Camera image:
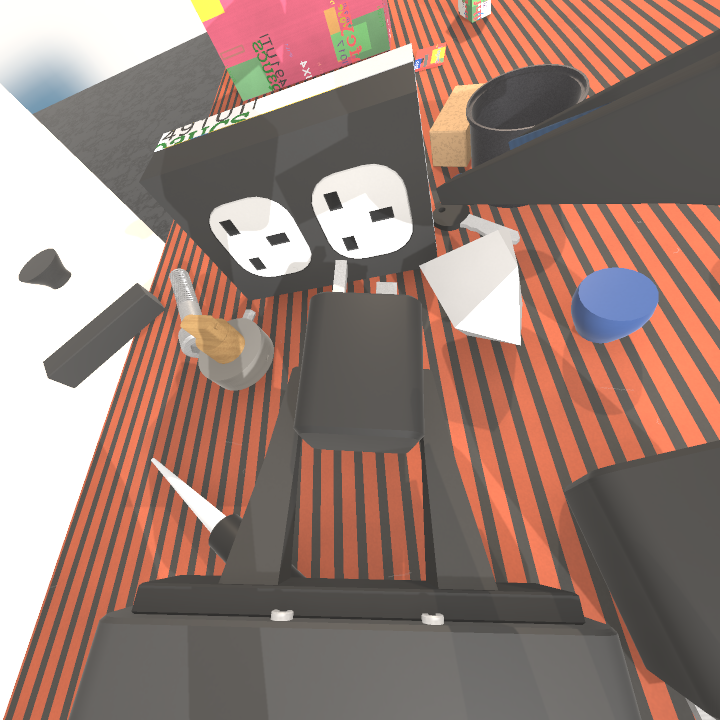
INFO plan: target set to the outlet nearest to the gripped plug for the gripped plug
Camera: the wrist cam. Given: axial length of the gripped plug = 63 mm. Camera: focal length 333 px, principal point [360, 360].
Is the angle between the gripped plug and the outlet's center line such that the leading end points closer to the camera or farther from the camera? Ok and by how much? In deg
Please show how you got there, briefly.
Leading end at [367, 283]
50 mm back along its center line: [361, 406]
If it were straight, that would be at [366, 402]
The difference has a component of 5.4 px farther from the camera
At about 1.07 px/mm, that's 5.4 / 1.07 = 5.0 mm
Its rear end leans asin(5.0 / 50) = 6° that way, so its leading end points closer to the camera
=> Closer, 6°
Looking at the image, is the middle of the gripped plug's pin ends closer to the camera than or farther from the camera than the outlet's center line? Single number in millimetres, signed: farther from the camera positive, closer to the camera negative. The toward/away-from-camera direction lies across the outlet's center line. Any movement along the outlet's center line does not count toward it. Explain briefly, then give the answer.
Leading end at [367, 283], outlet at [364, 218]
Gap along the axis ≈ 27.6 mm
Pushed straight in, it lands at [368, 234]
Its miss has a component of 15.8 px farther from the camera
Scale that way ≈ 1.94 px/mm
Offset = 15.8 / 1.94 = 8.1 mm
=> 8.1
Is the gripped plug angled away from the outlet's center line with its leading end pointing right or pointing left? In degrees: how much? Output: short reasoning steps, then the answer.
Leading end at [367, 283]
50 mm back along its center line: [361, 406]
If it were straight, that would be at [366, 402]
The difference has a component of 5.1 px left
At about 3.01 px/mm, that's 5.1 / 3.01 = 1.7 mm
Its rear end leans asin(1.7 / 50) = 2° that way, so its leading end points right
=> Right, 2°
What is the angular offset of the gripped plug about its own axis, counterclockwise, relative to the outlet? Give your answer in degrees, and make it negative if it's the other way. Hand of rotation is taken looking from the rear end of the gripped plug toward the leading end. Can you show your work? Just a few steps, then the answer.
Across its leading end, its midline runs from [338, 282] to [396, 284]
Matched to the outlet, that would run from [340, 287] to [396, 279]
So it's rolled about 16° clockwise
=> -16
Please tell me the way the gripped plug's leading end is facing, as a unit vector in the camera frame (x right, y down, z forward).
[0.05, -0.92, 0.38]
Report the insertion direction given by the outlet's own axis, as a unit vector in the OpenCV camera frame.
[0.02, -0.88, 0.47]
